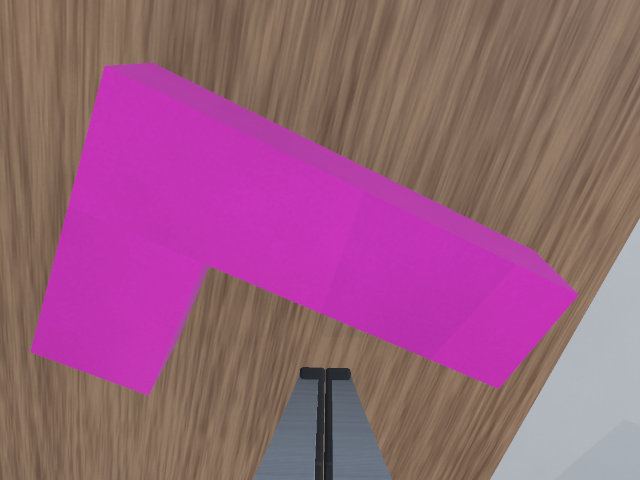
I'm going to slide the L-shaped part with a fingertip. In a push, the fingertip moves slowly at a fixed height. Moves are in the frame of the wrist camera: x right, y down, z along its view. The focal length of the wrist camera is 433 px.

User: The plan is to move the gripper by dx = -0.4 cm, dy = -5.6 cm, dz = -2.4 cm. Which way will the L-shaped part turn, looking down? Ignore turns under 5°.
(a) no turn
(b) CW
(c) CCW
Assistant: c

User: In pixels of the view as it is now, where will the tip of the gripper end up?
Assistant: (309, 165)

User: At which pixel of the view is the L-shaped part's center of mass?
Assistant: (272, 247)

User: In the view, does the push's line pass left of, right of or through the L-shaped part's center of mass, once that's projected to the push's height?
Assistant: Right of it
